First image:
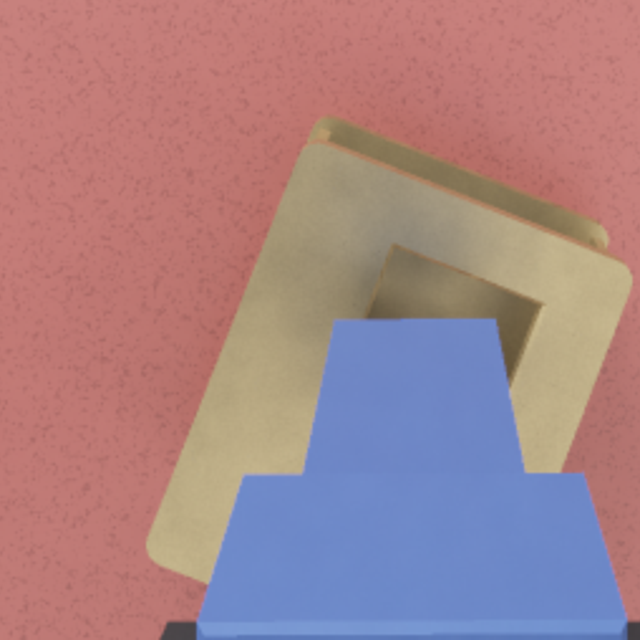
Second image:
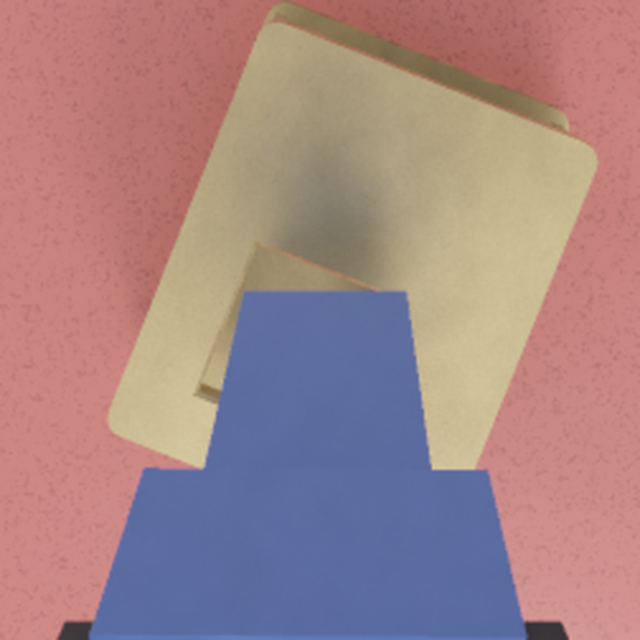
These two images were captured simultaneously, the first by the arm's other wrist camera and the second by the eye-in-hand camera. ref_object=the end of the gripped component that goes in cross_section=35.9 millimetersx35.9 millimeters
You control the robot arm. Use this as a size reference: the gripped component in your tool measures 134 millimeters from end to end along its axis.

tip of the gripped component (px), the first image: x=415, y=400
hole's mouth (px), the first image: x=439, y=352
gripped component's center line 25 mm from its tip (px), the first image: x=414, y=448
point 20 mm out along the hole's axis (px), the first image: x=440, y=383
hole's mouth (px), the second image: x=302, y=349
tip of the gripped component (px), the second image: x=325, y=370
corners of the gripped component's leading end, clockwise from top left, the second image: x=244, y=290, x=406, y=290, x=406, y=451, x=244, y=450
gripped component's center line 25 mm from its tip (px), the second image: x=323, y=422
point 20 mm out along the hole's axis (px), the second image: x=299, y=385
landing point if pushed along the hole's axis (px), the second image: x=326, y=334
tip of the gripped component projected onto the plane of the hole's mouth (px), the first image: x=415, y=367
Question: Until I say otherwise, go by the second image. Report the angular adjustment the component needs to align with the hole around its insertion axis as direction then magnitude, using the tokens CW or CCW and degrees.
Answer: CW 22
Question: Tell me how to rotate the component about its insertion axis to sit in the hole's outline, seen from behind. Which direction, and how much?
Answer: Clockwise, 22 degrees
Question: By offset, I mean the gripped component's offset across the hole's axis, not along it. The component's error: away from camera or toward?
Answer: Toward the camera.
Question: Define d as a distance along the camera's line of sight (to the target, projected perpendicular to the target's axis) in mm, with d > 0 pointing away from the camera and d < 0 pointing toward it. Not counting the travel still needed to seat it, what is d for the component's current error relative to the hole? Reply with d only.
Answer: -3.8
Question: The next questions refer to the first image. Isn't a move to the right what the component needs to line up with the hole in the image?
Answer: Yes
